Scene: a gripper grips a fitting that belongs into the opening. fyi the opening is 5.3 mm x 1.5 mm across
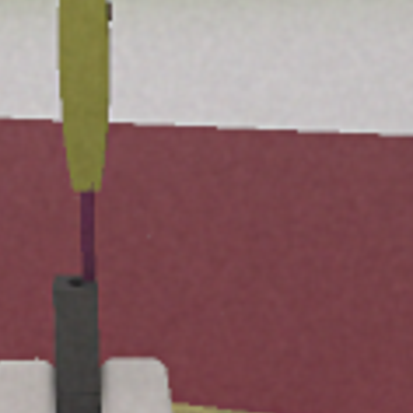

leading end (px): [88, 279]
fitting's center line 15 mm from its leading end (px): [86, 127]
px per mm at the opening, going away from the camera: 1.9
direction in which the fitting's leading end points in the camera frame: [0.02, 1.00, 0.02]

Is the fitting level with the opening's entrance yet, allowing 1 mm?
yes
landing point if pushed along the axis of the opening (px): [88, 282]
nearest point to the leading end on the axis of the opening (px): [75, 279]

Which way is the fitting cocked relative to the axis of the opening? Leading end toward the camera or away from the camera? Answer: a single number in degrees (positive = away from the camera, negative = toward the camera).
-4

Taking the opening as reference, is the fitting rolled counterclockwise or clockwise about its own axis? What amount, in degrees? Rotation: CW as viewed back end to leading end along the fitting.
Can't tell exactly from this view: probably between 26° clockwise and 8° counterclockwise. A closer look or another angle would help.

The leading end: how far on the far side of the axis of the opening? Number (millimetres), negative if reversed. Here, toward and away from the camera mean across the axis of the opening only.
-0.3
